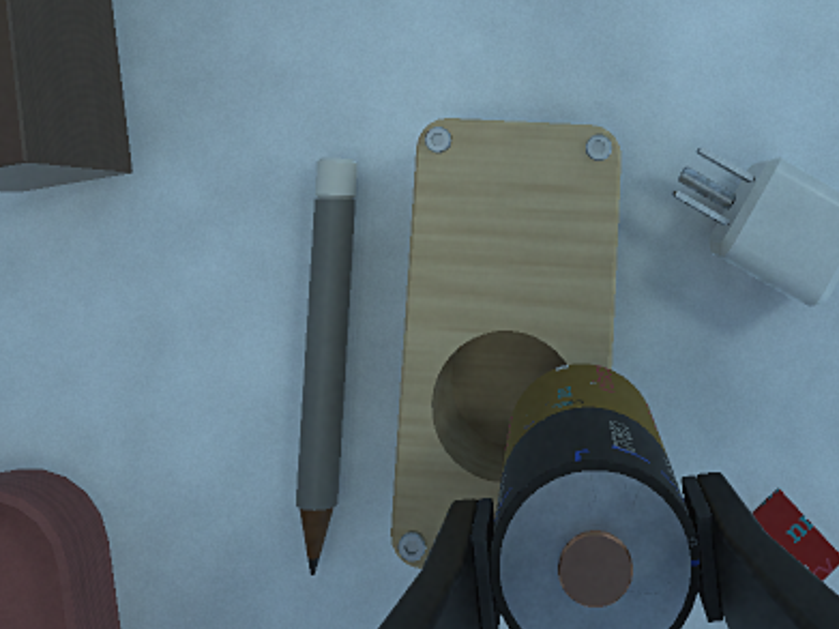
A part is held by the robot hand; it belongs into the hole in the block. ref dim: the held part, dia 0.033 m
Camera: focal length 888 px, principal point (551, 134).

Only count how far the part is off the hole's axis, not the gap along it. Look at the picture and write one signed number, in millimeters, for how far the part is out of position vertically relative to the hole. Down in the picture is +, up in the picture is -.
+6 mm
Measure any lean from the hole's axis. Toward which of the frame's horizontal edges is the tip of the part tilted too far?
Toward the top edge
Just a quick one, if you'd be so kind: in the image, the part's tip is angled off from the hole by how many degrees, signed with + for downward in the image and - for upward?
-5°
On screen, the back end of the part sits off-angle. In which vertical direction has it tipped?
Down
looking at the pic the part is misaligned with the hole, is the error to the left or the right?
to the right
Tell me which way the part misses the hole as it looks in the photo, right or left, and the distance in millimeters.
Right, 18 millimeters
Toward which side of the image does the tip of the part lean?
Left
